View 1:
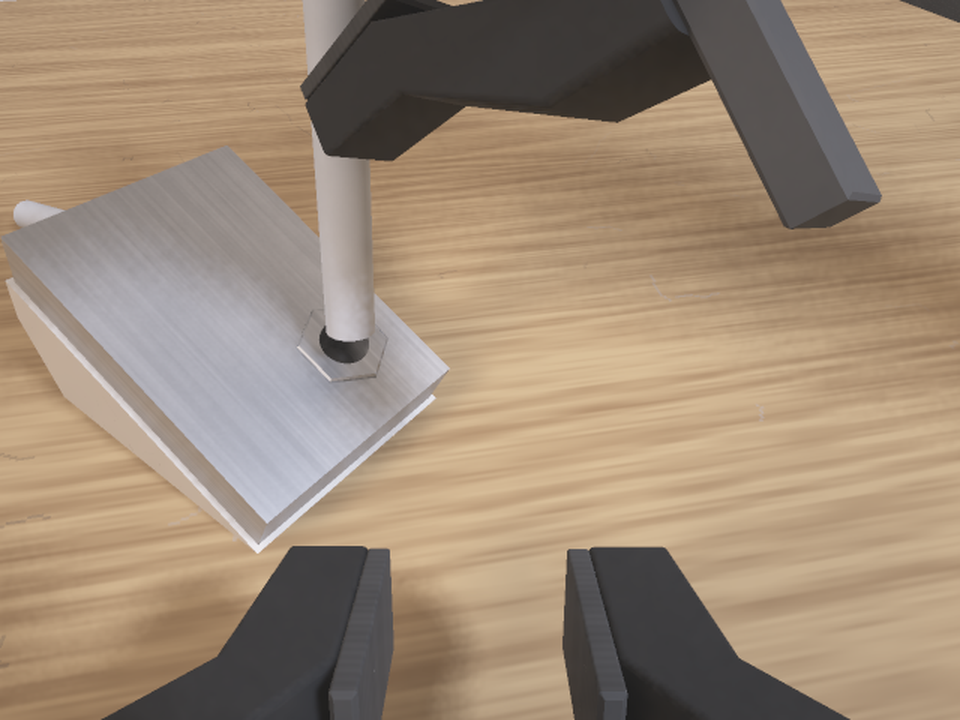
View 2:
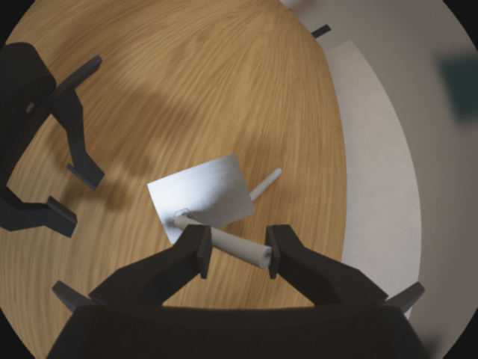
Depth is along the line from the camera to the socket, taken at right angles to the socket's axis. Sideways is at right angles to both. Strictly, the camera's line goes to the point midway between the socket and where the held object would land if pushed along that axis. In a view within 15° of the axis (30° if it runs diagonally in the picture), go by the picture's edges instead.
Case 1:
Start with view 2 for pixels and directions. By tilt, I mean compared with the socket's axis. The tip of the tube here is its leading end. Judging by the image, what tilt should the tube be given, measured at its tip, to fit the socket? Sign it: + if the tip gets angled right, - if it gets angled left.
29°

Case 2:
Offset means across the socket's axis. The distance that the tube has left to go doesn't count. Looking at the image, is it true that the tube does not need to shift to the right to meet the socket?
No

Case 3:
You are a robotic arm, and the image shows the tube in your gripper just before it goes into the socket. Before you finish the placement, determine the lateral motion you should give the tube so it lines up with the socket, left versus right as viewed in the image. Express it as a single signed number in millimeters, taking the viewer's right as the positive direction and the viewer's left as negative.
+2.8 mm

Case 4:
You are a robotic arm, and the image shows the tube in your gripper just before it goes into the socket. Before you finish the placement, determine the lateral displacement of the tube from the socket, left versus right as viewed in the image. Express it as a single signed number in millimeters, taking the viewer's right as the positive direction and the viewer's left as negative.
-2.8 mm
